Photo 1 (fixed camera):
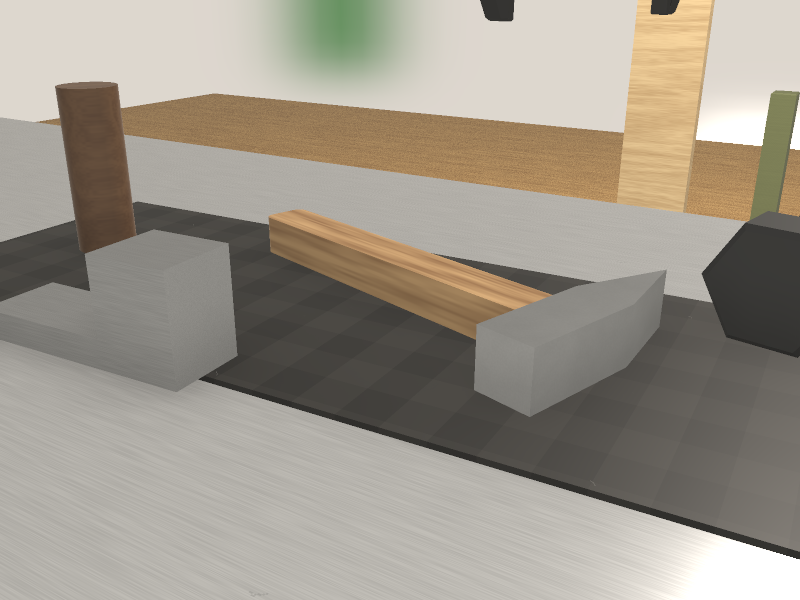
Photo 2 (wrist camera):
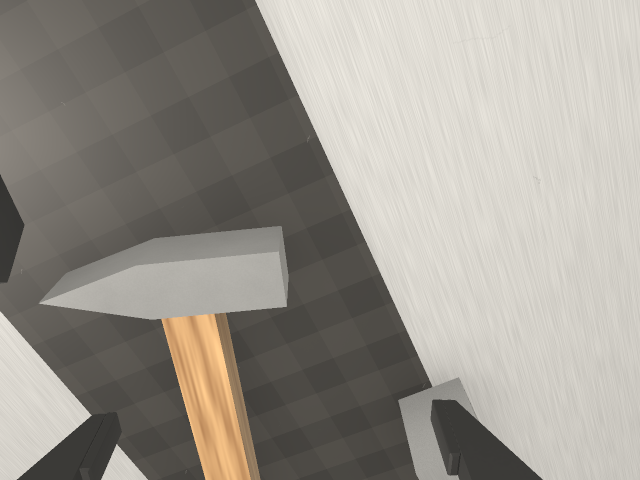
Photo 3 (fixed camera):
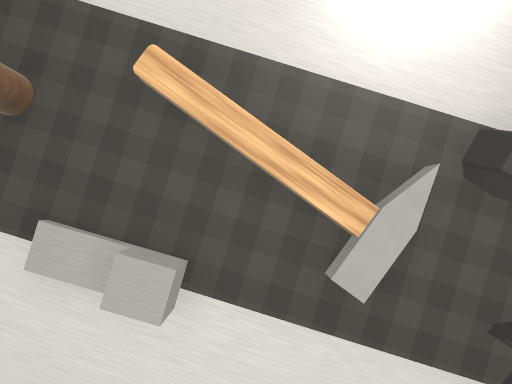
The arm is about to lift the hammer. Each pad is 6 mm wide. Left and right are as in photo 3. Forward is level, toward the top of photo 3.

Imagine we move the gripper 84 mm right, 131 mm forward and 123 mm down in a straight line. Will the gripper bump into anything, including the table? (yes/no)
yes
